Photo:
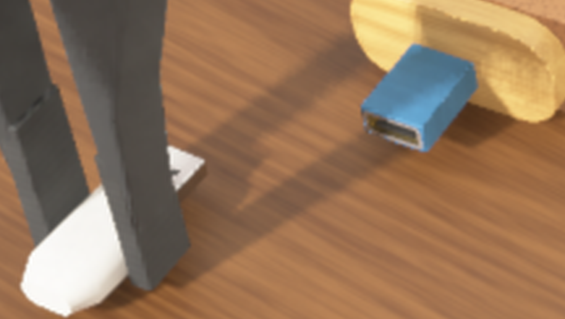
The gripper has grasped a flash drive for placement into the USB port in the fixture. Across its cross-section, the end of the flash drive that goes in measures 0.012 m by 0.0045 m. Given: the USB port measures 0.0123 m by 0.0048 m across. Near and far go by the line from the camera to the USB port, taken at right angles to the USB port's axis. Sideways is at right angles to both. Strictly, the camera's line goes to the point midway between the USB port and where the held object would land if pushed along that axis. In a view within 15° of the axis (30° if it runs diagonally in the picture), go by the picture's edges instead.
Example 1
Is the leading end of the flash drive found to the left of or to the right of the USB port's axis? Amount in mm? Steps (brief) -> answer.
Tip at x=184, y=158, USB port at x=393, y=130
Gap along the axis ≈ 21.5 mm
Pushed straight in, it lands at x=244, y=89
Its miss has a component of 140.3 px left
Scale that way ≈ 4.68 px/mm
Offset = 140.3 / 4.68 = 30.0 mm
Answer: 30.0 mm left
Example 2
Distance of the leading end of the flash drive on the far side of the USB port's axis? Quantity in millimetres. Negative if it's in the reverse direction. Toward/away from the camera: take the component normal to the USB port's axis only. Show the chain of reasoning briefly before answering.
Tip at x=184, y=158, USB port at x=393, y=130
Gap along the axis ≈ 21.5 mm
Pushed straight in, it lands at x=244, y=89
Its miss has a component of 60.0 px to the far side
Scale that way ≈ 2.44 px/mm
Offset = 60.0 / 2.44 = 24.6 mm
Answer: +24.6
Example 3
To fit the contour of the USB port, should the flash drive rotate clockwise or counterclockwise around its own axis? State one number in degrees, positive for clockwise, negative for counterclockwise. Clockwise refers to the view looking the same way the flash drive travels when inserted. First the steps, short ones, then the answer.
Across its tip, its midline runs from x=162, y=149 to x=207, y=167
Matched to the USB port, that would run from x=161, y=148 to x=207, y=167
So it's rolled about 1° counterclockwise
Answer: +1
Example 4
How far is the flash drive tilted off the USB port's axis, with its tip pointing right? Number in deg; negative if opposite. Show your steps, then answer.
Tip at x=184, y=158
30 mm back along its center line: x=89, y=254
If it were straight, that would be at x=96, y=259
The difference has a component of 8.8 px left
At about 4.93 px/mm, that's 8.8 / 4.93 = 1.8 mm
Its back end leans asin(1.8 / 30) = 3° that way, so its tip points right
Answer: +3
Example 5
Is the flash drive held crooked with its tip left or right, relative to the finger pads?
right
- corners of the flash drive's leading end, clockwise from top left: x=160, y=141, x=205, y=159, x=209, y=174, x=164, y=156
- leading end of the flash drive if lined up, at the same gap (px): x=335, y=201
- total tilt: 3 degrees
